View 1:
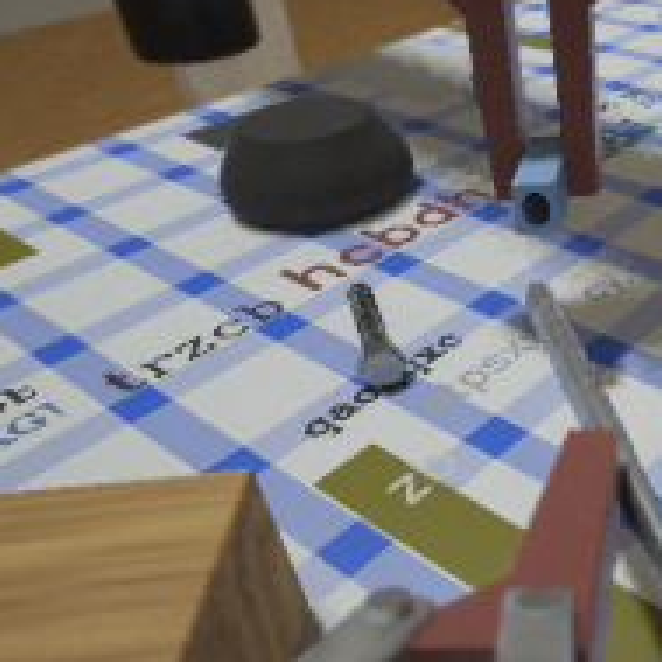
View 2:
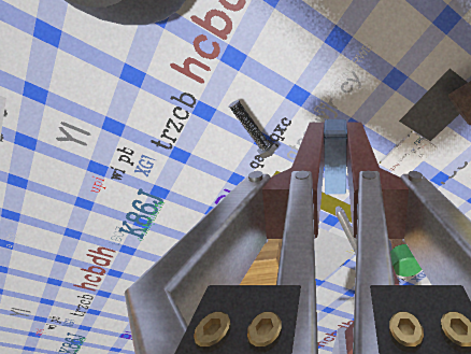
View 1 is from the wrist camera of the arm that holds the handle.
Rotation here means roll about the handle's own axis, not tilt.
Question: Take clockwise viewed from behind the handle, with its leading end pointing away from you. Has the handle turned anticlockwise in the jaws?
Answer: No

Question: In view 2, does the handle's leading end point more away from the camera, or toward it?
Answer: Toward
